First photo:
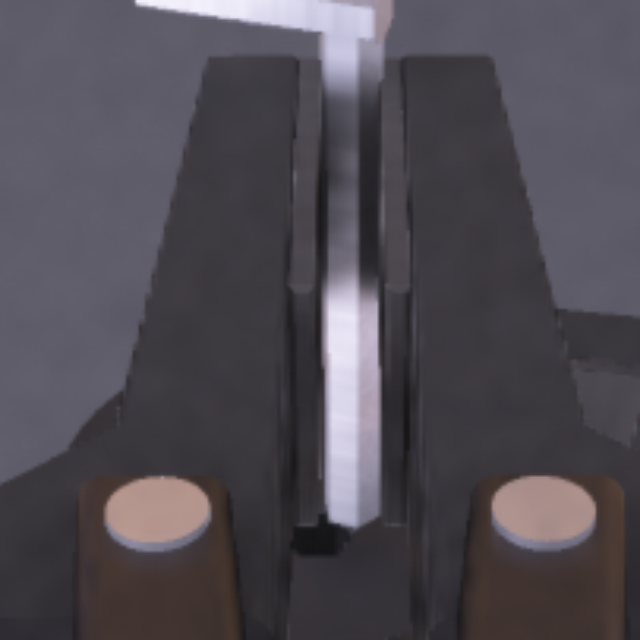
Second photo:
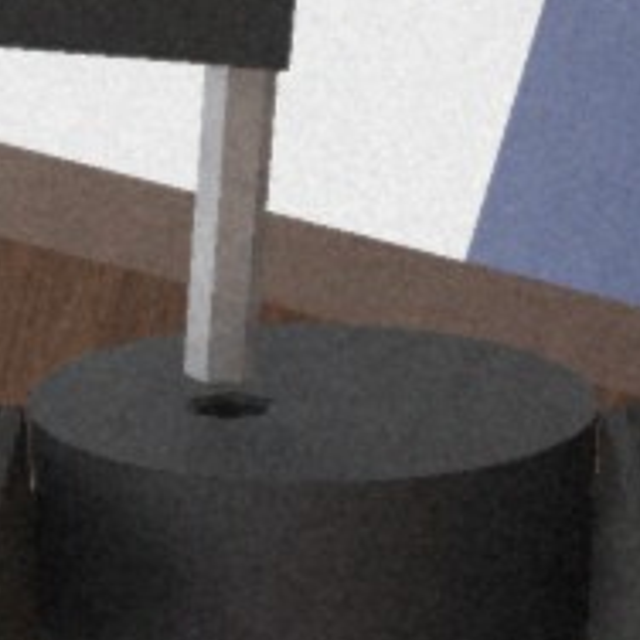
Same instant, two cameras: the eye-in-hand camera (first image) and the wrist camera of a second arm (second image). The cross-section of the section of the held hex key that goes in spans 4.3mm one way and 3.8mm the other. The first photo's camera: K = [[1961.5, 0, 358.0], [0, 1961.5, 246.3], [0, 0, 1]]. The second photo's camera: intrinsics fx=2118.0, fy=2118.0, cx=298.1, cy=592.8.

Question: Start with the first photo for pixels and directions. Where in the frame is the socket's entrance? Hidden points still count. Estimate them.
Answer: (317,530)
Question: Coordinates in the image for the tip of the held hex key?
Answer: (352,512)
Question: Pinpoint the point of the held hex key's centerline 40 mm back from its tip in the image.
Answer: (351,30)
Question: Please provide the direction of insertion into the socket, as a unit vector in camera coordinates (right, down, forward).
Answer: [0.00, 0.81, 0.59]
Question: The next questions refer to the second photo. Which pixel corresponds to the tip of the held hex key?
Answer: (218,378)
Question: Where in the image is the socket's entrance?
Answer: (231,405)
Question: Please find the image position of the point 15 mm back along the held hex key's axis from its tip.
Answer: (237,130)
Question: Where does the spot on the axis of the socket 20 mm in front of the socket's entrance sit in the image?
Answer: (226,79)
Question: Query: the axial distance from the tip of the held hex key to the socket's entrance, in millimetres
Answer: 2.5 mm
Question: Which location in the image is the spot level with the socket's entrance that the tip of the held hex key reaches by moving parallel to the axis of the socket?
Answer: (219,417)
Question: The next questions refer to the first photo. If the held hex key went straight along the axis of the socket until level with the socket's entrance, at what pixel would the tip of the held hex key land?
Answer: (352,535)
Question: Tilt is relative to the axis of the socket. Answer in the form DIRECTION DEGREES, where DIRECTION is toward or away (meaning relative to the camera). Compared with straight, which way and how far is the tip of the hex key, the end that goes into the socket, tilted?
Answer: toward 5.0
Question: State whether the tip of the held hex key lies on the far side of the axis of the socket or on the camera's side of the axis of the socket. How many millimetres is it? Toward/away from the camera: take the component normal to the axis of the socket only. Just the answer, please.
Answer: Camera's side, 0.7 mm
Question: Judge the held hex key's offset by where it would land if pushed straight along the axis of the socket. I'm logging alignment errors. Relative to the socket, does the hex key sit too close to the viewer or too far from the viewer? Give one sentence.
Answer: It sits too close to the viewer.
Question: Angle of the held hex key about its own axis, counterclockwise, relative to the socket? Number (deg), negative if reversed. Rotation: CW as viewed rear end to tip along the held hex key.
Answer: -19.9
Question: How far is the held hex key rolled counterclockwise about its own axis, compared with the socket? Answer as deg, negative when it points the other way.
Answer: -19.9
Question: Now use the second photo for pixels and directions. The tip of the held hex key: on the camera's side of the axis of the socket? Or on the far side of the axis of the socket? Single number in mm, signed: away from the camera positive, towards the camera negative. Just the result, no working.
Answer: -2.6
